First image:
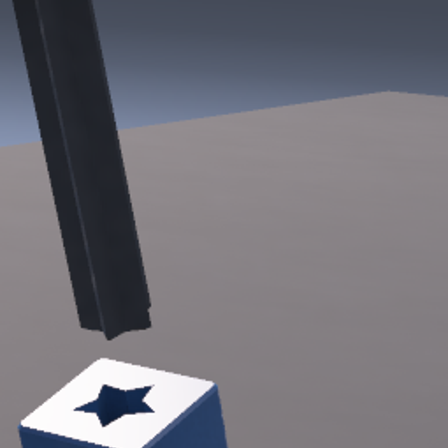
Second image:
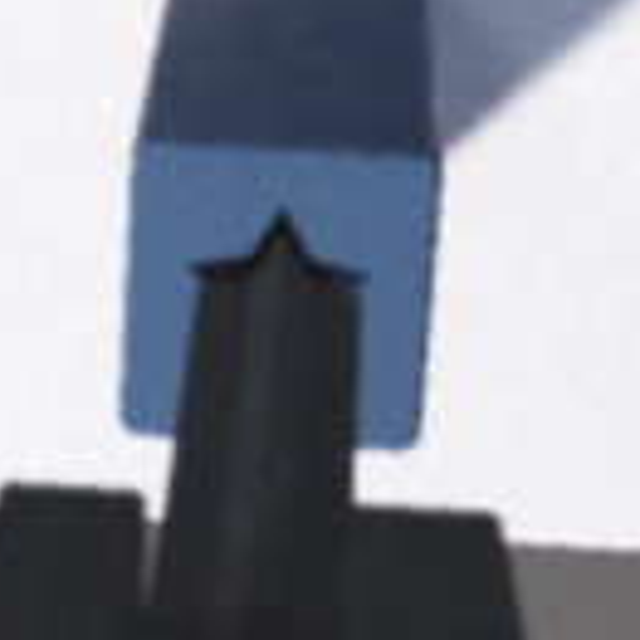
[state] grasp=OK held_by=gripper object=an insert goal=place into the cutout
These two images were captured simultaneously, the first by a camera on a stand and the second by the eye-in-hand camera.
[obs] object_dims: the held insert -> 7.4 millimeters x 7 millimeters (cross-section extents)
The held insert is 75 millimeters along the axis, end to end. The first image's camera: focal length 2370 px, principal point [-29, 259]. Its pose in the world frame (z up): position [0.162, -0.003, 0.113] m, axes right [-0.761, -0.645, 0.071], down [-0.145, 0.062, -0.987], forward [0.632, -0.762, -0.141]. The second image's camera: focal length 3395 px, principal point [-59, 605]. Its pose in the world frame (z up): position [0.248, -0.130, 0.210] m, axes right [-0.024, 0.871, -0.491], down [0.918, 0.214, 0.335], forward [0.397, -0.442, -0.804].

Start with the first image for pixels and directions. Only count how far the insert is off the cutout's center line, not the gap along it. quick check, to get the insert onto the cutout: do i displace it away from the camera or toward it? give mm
away from the camera, 1.6 mm
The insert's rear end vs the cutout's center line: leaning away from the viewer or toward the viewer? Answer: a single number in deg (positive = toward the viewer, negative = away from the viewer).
-1.7
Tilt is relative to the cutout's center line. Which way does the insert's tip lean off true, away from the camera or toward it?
Toward
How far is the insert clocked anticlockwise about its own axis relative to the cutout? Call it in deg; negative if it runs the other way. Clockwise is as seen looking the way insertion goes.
0.0
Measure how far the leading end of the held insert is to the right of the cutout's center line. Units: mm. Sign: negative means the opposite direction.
1.7
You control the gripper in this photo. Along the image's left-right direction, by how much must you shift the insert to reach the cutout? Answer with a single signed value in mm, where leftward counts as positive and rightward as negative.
+1.7 mm
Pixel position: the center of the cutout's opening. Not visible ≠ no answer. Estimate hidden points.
[117, 403]
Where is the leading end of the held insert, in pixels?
[120, 325]
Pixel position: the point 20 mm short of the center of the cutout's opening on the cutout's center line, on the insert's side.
[83, 224]
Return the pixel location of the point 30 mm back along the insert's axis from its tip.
[62, 36]
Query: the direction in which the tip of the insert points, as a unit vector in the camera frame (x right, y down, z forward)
[0.20, 0.89, 0.40]
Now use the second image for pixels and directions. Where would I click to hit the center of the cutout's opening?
[277, 298]
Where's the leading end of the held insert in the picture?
[278, 312]
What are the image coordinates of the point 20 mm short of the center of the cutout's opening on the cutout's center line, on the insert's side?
[267, 444]
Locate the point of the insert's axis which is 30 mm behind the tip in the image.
[251, 590]
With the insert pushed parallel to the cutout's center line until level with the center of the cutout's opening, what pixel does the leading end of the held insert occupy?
[282, 250]
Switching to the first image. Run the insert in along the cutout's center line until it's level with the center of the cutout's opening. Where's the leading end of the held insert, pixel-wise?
[135, 408]
